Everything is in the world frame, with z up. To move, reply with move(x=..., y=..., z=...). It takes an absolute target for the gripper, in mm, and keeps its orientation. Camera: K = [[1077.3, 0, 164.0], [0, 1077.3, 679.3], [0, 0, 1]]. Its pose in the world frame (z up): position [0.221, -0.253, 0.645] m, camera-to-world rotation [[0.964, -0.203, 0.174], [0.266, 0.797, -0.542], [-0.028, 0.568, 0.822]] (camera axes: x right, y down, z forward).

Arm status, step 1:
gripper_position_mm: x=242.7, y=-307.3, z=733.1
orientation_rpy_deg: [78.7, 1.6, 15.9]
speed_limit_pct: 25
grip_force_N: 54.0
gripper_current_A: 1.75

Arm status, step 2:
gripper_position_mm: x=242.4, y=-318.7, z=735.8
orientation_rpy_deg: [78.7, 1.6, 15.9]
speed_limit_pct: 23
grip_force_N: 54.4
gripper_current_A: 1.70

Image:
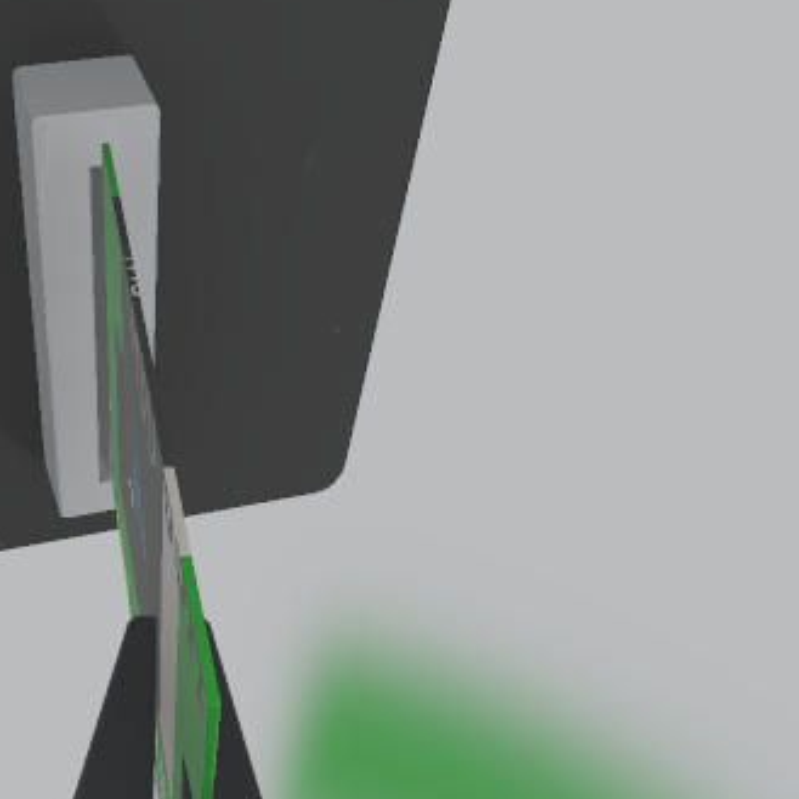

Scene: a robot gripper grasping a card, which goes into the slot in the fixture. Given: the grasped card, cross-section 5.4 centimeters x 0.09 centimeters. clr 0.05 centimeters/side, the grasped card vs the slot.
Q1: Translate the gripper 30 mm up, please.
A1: move(x=242.4, y=-318.7, z=765.8)

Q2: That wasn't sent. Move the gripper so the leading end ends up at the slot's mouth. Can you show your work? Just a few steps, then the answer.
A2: Now at x=242.4, y=-318.7, z=735.8
Move by x=-0.1, y=-5.1, z=5.5
x: 242.4 - 0.1 = 242.3
y: -318.7 - 5.1 = -323.8
z: 735.8 + 5.5 = 741.3
=> move(x=242.3, y=-323.8, z=741.3)
